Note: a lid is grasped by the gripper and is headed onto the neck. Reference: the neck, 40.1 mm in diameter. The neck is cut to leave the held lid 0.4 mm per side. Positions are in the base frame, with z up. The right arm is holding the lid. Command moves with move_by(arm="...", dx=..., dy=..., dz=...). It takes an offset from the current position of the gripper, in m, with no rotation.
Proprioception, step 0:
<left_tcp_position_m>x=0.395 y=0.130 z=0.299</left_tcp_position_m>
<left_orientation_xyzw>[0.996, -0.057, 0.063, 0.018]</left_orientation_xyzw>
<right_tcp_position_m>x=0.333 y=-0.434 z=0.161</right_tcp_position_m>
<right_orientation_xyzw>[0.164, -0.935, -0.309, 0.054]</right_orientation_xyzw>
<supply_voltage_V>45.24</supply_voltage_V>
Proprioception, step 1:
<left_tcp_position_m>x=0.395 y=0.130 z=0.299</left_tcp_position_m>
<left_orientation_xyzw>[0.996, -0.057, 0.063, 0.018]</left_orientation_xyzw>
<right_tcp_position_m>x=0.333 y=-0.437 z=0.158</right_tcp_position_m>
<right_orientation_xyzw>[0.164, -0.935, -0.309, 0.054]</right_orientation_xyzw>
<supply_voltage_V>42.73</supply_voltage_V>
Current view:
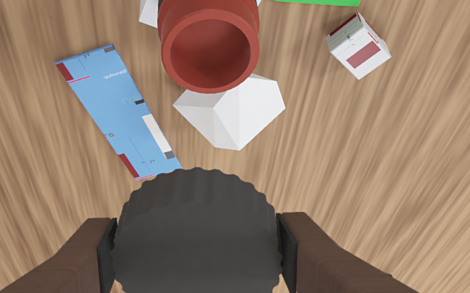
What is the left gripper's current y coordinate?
0.130 m

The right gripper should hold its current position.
move_by(arm="right", dx=0.000, dy=0.000, dz=0.000)

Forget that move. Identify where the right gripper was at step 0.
x=0.333 y=-0.434 z=0.161

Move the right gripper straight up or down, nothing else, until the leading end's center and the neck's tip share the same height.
move_by(arm="right", dx=0.000, dy=0.000, dz=-0.091)
